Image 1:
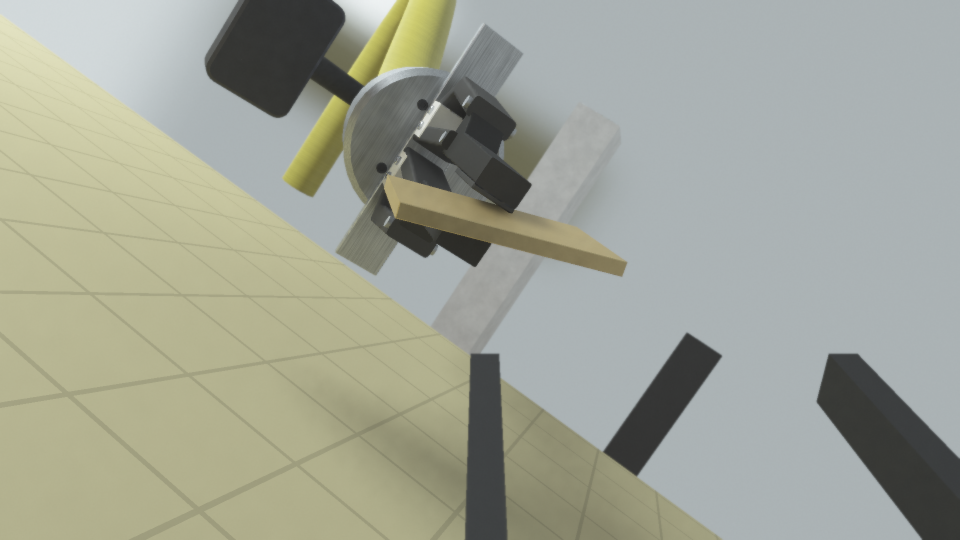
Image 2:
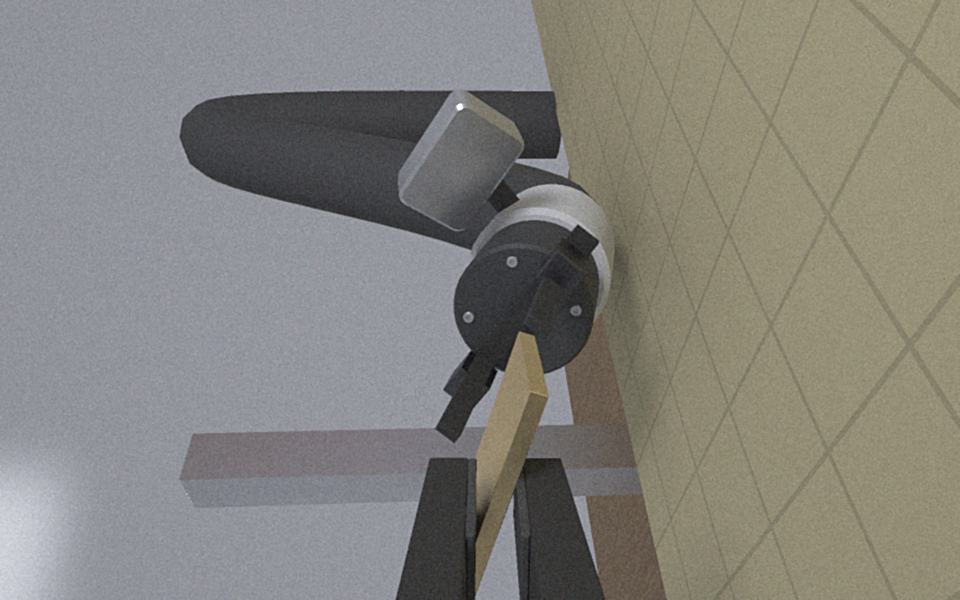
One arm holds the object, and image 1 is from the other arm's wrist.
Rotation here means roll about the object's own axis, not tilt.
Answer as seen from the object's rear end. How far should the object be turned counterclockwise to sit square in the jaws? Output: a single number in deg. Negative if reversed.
17
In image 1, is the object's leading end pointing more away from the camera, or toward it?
Toward
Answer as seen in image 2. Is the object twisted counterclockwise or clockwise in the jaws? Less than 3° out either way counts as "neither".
Clockwise
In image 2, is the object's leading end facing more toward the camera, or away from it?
Away
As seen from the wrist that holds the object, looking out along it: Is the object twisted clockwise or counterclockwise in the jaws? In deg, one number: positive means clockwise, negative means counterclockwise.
17
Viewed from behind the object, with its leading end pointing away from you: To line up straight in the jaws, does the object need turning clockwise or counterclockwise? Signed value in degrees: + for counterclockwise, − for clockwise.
17
